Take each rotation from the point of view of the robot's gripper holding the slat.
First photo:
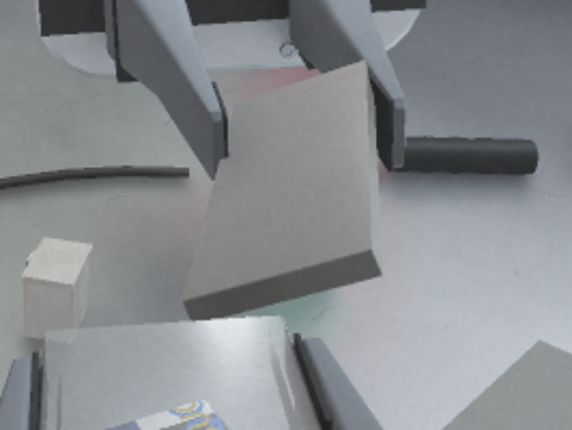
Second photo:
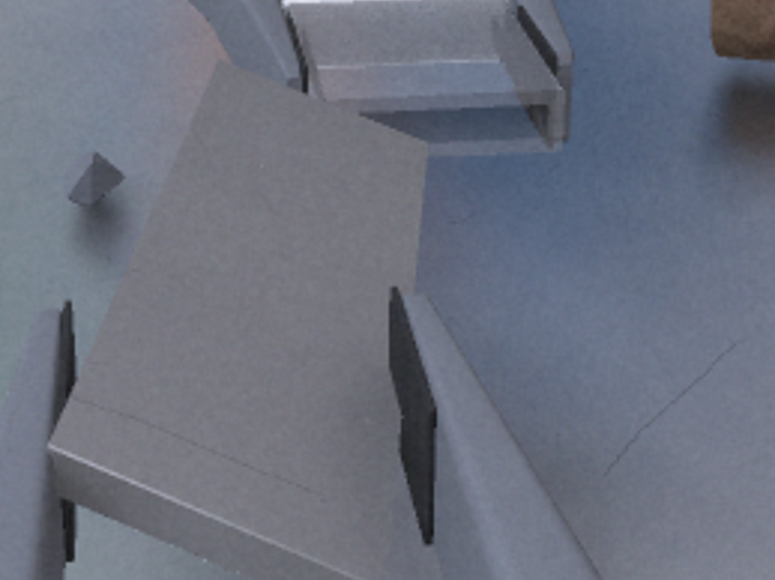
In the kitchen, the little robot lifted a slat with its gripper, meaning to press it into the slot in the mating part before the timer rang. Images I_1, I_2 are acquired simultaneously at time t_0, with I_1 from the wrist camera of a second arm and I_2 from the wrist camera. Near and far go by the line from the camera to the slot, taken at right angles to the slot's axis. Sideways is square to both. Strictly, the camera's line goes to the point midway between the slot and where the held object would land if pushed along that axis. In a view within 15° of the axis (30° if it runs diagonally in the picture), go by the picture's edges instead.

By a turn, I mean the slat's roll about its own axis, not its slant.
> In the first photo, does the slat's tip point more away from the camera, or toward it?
Toward

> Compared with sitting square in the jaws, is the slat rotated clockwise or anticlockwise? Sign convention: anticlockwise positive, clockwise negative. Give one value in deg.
-21
